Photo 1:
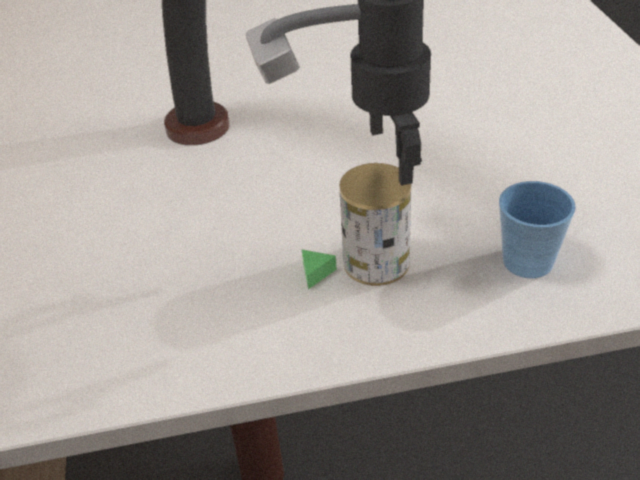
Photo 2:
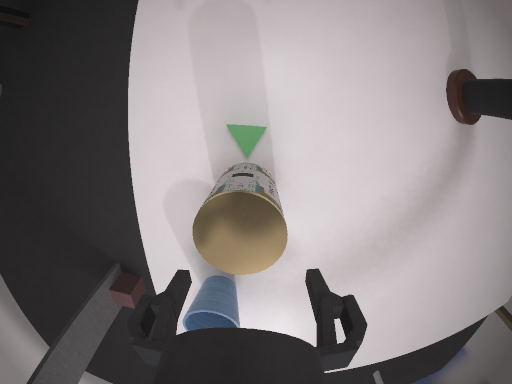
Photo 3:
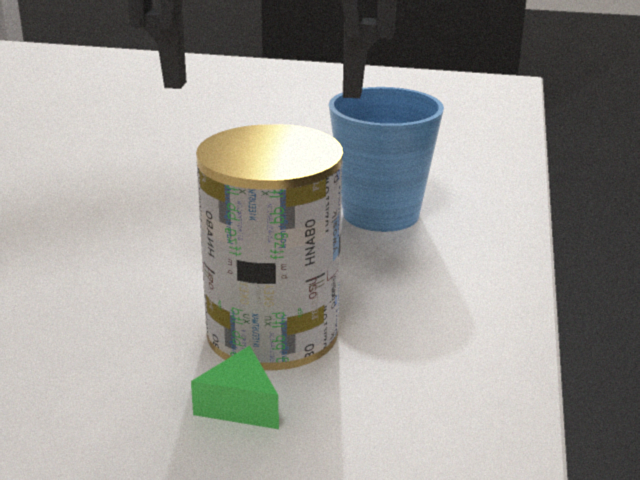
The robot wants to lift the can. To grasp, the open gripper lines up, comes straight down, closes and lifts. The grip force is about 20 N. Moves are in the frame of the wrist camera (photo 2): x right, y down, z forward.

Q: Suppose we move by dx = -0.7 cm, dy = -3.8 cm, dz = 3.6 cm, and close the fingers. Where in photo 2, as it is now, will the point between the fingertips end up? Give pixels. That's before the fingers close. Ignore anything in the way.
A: (240, 218)

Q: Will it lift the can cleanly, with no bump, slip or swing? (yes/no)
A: yes
